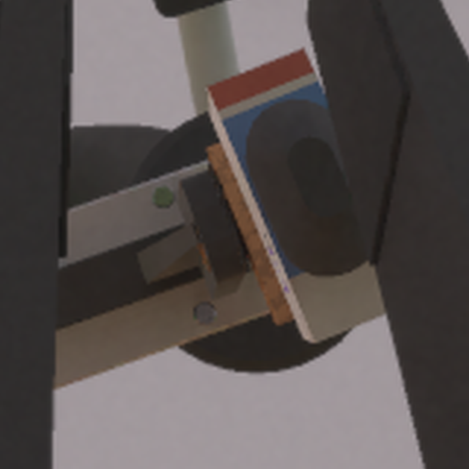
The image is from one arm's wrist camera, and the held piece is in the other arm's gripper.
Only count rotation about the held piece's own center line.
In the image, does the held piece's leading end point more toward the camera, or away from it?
toward
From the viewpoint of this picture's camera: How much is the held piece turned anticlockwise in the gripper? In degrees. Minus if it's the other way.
2
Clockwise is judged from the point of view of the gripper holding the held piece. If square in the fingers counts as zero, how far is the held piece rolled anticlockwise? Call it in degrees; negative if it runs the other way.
-2
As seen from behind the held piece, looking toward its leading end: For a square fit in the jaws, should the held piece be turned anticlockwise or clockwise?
anticlockwise
